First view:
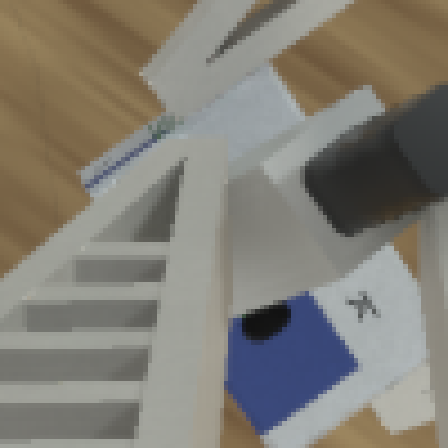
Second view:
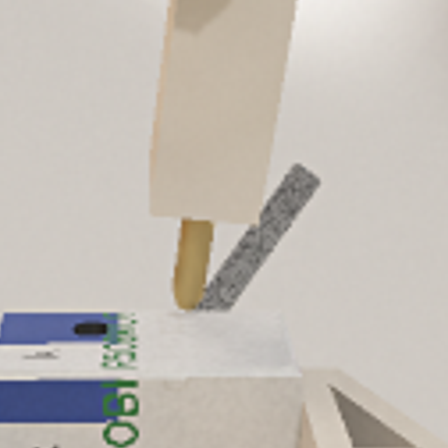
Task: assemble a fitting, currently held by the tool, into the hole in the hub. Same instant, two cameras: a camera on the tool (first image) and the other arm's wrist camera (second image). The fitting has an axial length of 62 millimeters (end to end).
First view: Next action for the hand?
Tilt the fitting's rear end 11° left and 16° down in the image, pivoting on its tip. Move the fitting 8 mm right and 6 mm down in the image. Then push it straight in.
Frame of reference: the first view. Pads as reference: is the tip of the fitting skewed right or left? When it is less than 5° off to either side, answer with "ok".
left
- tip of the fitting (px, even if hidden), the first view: (183, 259)
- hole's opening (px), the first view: (265, 320)
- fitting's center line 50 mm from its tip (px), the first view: (383, 168)
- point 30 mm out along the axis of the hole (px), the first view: (315, 383)
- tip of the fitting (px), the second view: (186, 301)
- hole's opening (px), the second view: (90, 329)
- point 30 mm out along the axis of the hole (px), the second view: (85, 22)
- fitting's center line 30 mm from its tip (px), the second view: (227, 27)
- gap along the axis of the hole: 2 mm
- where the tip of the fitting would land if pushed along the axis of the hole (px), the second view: (186, 319)
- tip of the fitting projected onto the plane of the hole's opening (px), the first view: (181, 256)
